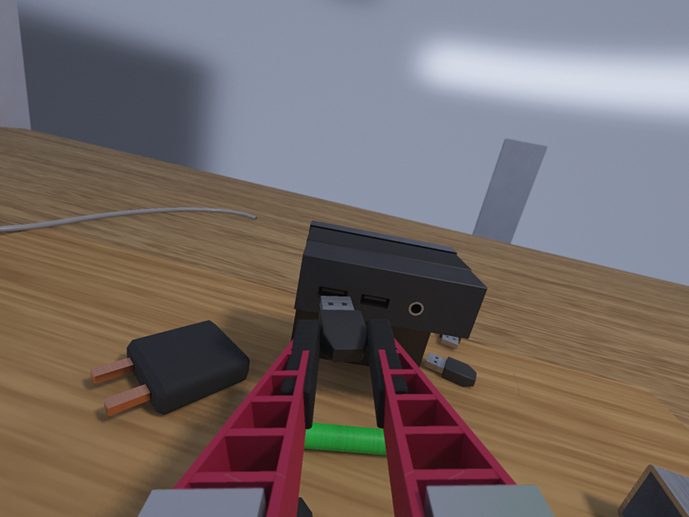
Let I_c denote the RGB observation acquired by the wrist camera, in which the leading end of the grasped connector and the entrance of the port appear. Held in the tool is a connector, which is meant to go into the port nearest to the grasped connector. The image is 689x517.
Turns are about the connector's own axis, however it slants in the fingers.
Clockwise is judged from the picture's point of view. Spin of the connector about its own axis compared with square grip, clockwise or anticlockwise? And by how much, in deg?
8.0 deg clockwise
